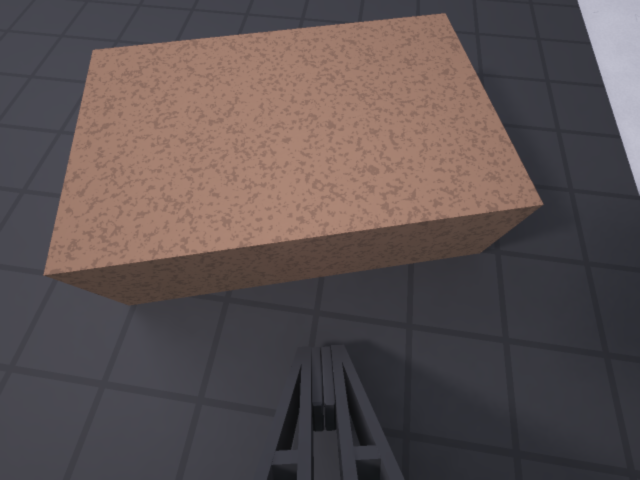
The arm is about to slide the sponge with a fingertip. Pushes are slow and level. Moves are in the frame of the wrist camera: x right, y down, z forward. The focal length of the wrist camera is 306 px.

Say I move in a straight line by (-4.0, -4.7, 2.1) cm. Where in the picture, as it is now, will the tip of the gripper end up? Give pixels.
(201, 193)

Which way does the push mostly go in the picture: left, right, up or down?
up

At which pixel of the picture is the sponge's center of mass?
(292, 154)

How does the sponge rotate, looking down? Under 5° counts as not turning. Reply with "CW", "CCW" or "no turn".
CW
